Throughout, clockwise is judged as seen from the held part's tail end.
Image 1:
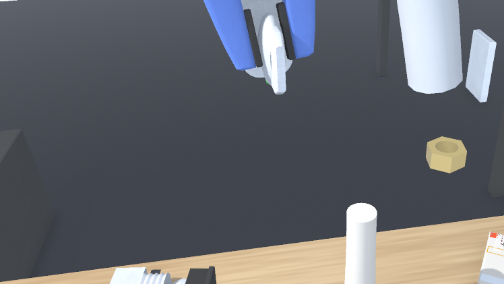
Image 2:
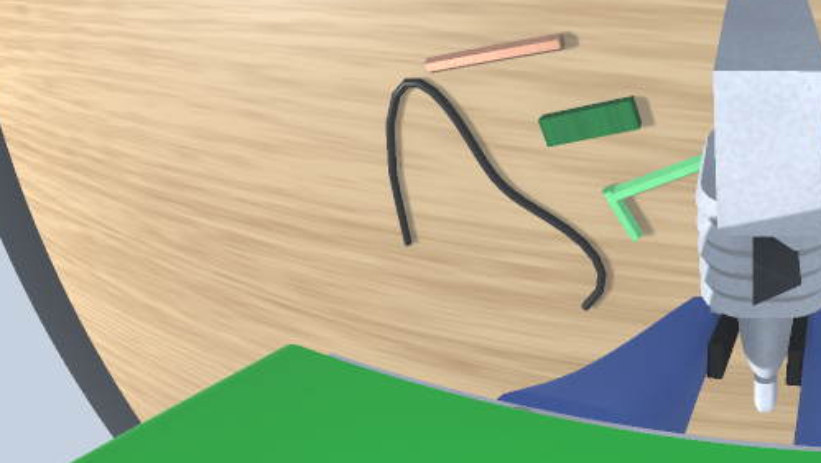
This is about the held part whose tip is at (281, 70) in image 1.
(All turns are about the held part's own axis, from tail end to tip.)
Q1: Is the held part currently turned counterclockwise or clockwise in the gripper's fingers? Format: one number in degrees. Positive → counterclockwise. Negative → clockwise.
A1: 7
